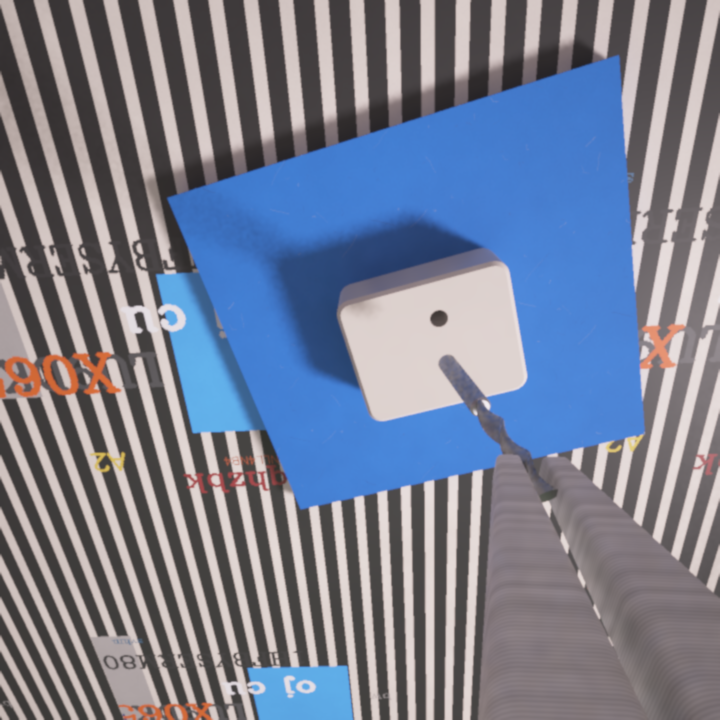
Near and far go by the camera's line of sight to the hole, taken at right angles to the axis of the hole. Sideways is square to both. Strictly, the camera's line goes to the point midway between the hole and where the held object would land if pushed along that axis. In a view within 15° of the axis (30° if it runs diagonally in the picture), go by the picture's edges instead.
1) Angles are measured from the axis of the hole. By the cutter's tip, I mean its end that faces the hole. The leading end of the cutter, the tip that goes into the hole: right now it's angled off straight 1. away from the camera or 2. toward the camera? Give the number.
2
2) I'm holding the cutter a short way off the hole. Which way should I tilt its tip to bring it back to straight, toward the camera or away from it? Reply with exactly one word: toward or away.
away
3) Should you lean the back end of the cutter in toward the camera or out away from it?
toward
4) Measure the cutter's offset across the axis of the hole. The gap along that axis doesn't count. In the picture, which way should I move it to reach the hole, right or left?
right
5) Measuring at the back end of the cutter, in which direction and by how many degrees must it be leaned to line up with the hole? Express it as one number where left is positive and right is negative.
+9.7°
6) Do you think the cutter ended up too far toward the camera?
No
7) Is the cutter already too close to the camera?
No
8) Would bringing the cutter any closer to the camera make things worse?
No
